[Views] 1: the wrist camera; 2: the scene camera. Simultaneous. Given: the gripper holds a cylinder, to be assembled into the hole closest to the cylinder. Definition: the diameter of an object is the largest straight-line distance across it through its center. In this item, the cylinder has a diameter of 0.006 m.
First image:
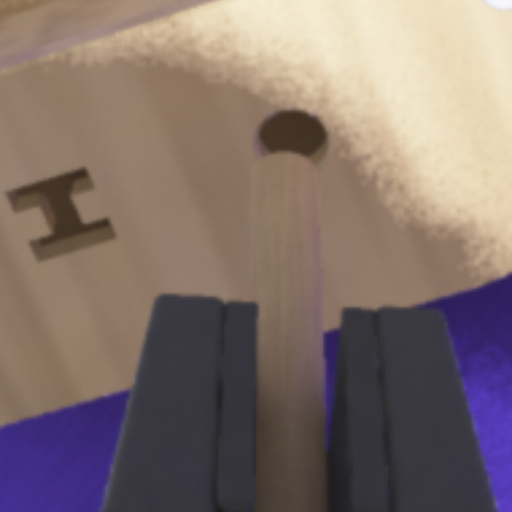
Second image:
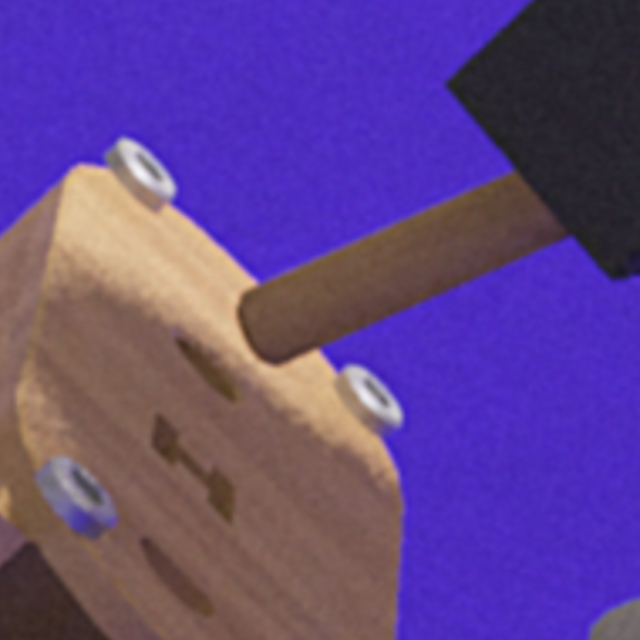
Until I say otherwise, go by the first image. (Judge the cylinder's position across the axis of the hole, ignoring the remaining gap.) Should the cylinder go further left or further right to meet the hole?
right

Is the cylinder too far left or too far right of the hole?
left

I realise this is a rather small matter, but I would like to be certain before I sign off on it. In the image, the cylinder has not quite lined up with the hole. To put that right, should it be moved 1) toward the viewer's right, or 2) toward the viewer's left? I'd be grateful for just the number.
1

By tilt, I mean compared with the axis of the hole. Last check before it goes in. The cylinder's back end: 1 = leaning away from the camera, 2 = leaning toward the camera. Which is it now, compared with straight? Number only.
1

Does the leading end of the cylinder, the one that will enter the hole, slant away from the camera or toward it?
toward

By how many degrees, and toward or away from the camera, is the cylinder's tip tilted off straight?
18 degrees, toward the camera.
